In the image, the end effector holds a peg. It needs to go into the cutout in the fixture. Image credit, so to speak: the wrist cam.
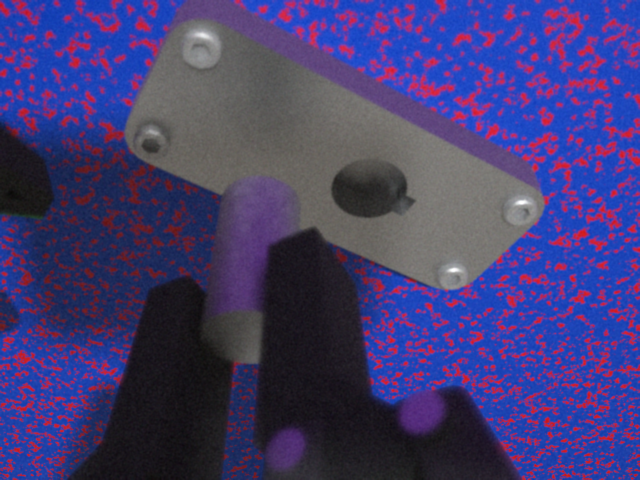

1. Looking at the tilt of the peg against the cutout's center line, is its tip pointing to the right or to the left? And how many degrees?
1 degree right
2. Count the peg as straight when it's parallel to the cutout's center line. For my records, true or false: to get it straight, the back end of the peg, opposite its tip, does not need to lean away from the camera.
True
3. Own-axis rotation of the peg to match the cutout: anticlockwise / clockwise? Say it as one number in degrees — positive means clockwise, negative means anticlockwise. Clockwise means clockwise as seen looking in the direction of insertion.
-32
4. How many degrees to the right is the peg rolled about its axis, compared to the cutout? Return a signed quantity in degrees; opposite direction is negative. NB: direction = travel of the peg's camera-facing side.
32
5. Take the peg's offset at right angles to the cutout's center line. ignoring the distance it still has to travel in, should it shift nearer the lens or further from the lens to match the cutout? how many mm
further from the lens, 9.7 mm
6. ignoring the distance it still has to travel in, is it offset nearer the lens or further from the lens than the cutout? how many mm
nearer the lens, 9.7 mm
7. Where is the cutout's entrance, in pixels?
(369, 189)
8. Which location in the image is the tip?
(261, 205)
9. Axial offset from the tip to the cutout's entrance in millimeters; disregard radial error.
16.4 mm
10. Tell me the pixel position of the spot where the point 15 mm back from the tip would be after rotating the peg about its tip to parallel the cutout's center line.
(255, 267)
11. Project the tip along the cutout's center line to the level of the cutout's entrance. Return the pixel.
(266, 148)
